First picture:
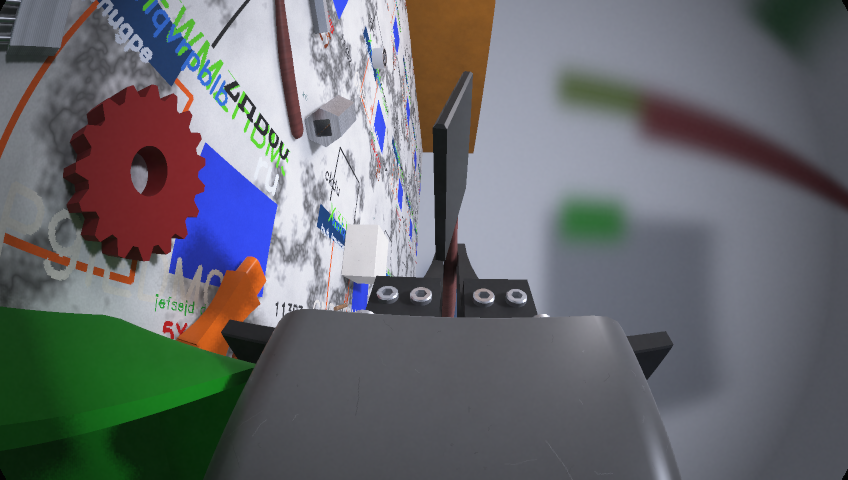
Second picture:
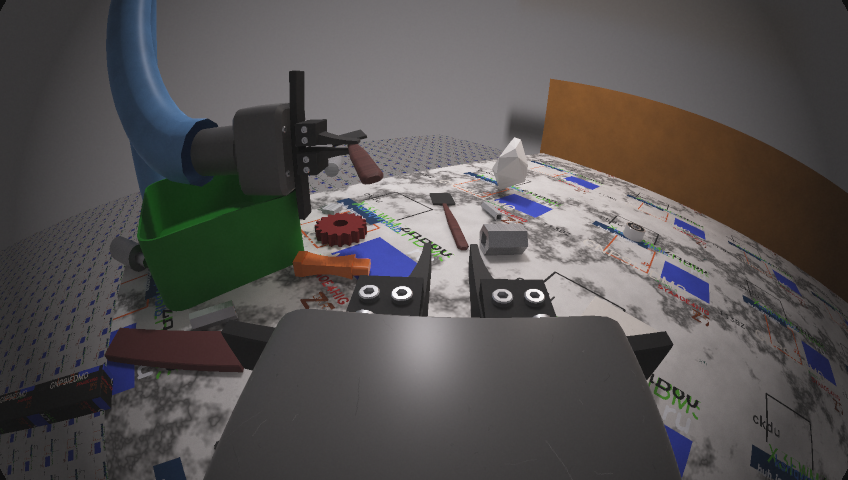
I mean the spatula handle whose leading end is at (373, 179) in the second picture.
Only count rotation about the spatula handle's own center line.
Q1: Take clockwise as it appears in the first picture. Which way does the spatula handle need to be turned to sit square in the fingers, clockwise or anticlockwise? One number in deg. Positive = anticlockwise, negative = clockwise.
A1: 12
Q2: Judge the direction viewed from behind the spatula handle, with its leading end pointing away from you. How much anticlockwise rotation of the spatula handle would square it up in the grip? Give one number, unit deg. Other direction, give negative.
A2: 12
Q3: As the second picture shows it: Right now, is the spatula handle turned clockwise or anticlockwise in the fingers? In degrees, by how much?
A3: Anticlockwise, 12°
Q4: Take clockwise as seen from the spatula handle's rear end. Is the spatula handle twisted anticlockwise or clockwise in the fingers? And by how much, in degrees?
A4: Clockwise, 12°
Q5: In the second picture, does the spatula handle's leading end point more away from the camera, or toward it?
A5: Toward
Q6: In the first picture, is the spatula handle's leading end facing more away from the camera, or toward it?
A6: Away
